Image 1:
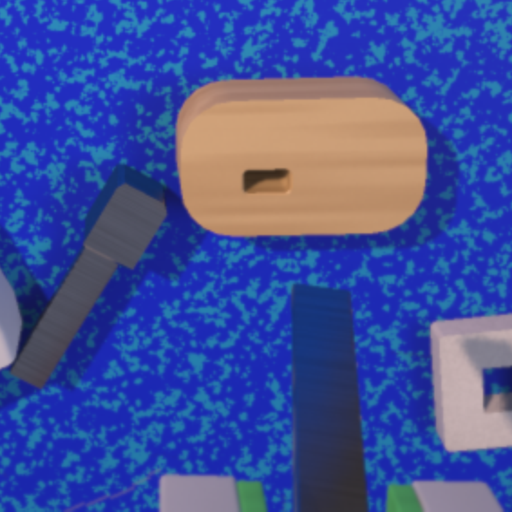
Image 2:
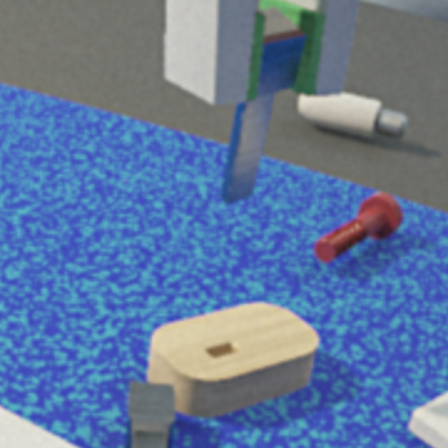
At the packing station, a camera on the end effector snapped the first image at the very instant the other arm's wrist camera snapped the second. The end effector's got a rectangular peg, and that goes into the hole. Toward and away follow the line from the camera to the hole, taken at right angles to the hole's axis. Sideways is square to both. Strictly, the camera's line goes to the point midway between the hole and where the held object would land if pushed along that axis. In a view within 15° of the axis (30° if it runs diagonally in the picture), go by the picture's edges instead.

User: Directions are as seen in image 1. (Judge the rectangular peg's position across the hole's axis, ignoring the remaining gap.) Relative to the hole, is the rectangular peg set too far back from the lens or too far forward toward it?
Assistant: Too far forward toward the lens, 3 mm.

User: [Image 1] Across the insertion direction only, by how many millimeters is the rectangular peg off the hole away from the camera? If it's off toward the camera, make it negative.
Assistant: -3 mm

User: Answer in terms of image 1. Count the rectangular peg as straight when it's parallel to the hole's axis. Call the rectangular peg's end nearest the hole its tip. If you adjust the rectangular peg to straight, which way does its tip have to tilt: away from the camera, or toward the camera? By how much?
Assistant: Away from the camera, 13 degrees

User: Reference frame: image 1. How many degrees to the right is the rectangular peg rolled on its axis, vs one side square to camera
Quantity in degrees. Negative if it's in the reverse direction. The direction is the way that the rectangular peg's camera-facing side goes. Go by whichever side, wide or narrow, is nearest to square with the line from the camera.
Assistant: 7
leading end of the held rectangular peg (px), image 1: [320, 295]
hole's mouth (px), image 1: [267, 182]
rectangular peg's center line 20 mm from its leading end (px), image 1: [327, 451]
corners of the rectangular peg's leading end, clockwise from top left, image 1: [292, 282], [351, 290], [348, 308], [290, 300]
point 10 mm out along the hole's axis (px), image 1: [278, 210]
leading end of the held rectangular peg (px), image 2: [236, 195]
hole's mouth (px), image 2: [222, 349]
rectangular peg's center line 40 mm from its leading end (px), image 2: [266, 42]
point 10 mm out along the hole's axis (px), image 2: [228, 313]
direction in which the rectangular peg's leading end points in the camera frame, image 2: [-0.01, 0.66, 0.75]
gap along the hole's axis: 38 mm
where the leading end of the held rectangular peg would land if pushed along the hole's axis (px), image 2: [215, 343]
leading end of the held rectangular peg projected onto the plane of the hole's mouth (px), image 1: [266, 165]
